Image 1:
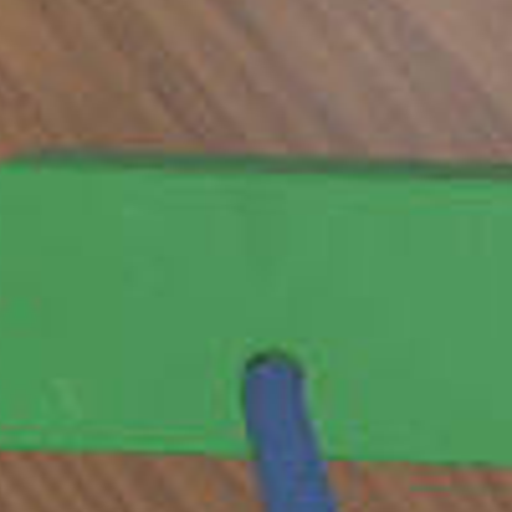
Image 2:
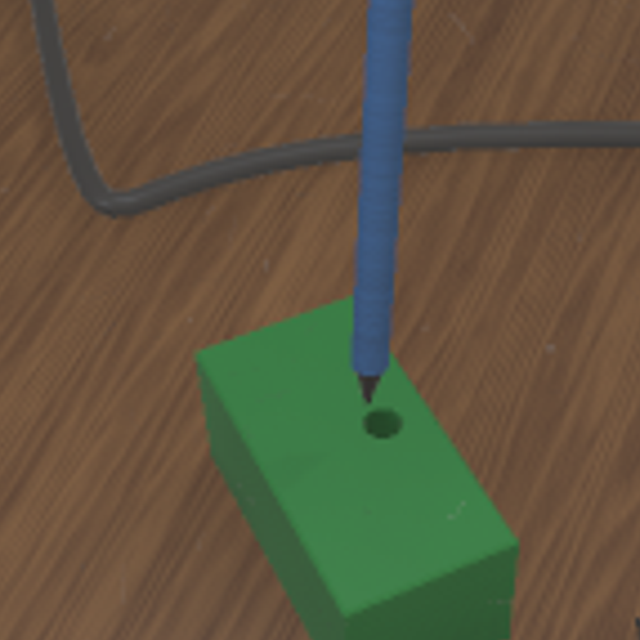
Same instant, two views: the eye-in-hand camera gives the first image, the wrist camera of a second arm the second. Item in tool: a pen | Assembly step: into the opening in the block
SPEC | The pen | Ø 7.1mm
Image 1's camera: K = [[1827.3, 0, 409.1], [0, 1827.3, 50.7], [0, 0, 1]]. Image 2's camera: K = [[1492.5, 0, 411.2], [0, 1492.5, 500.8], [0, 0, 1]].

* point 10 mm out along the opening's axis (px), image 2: (382, 389)
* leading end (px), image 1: (263, 364)
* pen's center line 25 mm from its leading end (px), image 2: (373, 292)
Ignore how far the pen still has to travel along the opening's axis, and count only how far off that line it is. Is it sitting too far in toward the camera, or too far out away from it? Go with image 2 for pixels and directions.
Too far in toward the camera
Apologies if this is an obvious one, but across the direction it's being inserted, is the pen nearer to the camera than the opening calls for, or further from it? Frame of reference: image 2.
nearer
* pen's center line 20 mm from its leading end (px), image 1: (277, 425)
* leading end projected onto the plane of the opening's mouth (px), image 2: (368, 429)
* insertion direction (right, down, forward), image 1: [0.01, -0.01, 1.00]
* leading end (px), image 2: (367, 403)
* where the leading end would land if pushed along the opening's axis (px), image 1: (269, 353)
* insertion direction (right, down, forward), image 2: [0.00, 0.59, 0.80]
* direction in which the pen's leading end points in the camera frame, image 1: [-0.16, -0.17, 0.97]
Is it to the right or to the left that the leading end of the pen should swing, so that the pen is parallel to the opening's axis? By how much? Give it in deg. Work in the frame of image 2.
right, 4 deg
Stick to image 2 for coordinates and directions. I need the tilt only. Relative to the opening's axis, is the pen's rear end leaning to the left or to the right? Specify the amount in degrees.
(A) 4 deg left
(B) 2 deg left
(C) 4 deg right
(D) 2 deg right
C
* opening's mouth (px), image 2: (382, 422)
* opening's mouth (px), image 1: (272, 380)
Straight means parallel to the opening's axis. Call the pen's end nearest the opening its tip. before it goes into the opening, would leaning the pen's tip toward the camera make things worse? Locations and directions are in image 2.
yes
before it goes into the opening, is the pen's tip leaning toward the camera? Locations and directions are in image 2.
yes
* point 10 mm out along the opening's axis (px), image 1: (264, 395)
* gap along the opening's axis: 8 mm
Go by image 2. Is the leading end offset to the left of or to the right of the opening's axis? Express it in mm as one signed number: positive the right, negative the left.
-3
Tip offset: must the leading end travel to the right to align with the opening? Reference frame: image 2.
yes
